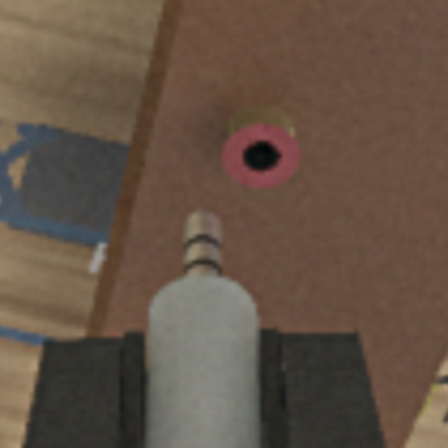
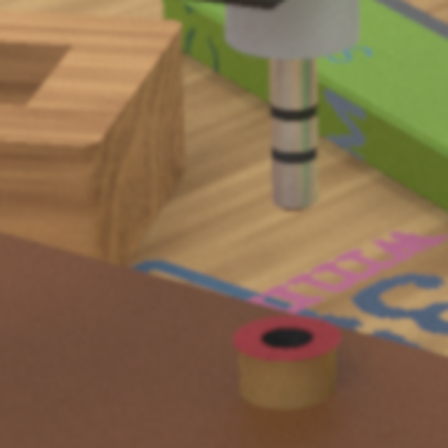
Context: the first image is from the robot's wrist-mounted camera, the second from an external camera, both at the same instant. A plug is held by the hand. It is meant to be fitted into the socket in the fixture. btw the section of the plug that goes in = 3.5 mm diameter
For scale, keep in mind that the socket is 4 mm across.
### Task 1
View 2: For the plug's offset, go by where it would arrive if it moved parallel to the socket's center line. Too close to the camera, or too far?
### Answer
Too far.

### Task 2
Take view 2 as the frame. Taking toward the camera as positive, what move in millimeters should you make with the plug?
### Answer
6.5 mm

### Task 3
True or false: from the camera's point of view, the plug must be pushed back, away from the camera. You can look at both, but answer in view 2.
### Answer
False

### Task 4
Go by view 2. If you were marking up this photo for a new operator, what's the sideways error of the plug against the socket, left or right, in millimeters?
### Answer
Right, 0.8 mm
